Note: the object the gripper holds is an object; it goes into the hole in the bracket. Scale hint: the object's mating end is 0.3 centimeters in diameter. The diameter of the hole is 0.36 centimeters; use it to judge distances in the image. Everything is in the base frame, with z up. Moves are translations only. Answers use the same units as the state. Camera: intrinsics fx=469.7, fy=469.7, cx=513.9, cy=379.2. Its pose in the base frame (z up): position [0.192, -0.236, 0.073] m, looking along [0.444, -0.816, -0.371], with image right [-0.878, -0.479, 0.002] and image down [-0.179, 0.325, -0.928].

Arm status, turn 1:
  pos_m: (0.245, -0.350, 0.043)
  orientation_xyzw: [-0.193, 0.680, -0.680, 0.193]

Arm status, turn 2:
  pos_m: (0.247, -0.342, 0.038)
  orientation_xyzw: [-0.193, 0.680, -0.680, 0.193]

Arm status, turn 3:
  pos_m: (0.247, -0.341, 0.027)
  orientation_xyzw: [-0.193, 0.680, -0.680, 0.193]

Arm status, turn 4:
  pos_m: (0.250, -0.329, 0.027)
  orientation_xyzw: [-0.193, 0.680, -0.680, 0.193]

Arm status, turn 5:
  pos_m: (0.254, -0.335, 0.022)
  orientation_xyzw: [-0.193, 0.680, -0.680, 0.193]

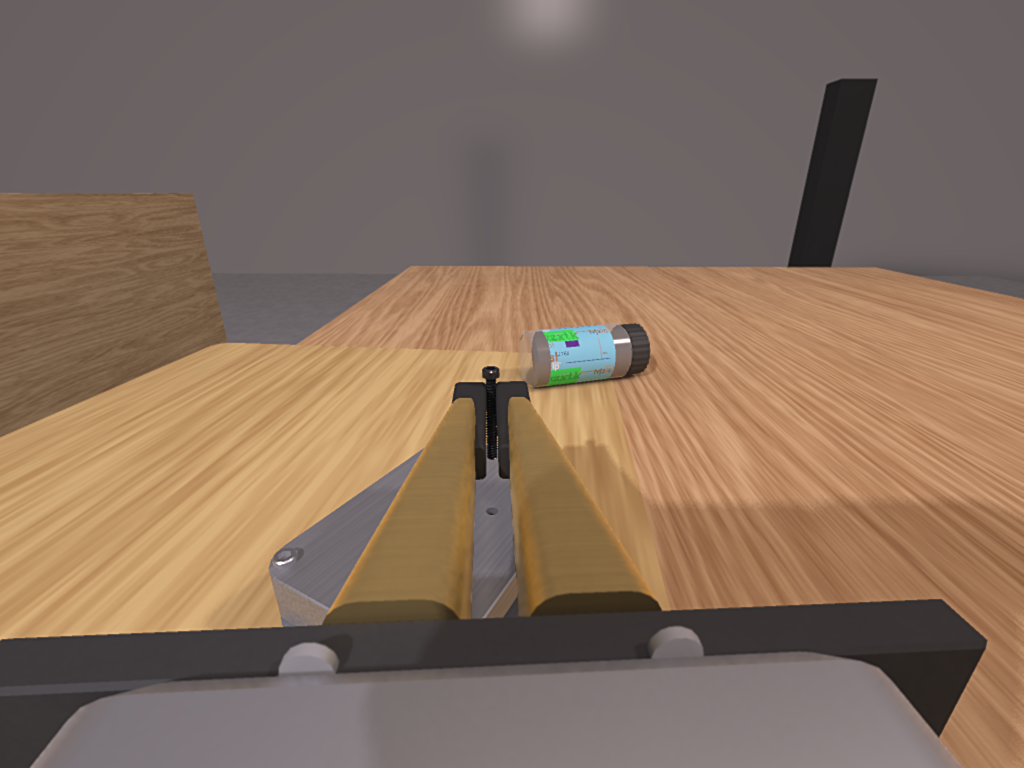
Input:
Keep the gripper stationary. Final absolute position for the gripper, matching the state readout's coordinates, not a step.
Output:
(0.254, -0.335, 0.022)

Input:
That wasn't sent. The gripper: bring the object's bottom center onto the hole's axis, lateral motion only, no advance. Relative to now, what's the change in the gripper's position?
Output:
(0.000, 0.000, 0.000)
